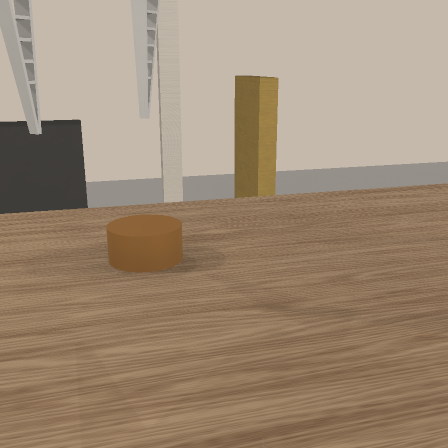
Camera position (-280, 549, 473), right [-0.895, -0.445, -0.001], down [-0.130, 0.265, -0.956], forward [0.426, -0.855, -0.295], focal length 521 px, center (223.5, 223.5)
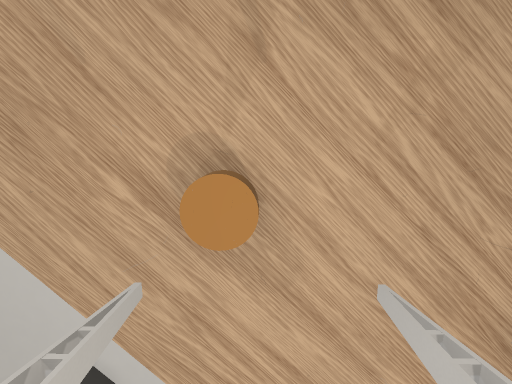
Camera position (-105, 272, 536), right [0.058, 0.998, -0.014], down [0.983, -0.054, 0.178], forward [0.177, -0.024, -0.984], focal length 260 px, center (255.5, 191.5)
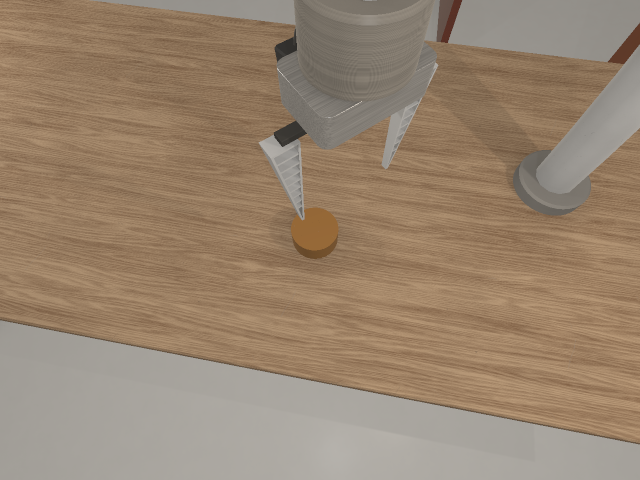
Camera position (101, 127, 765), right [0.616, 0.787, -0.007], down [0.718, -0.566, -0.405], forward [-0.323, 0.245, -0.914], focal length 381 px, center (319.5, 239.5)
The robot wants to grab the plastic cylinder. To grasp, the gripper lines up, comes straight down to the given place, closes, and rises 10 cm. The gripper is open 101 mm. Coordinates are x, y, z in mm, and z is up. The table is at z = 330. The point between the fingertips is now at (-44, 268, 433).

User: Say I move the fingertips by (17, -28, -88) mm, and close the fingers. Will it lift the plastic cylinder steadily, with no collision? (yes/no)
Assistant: no
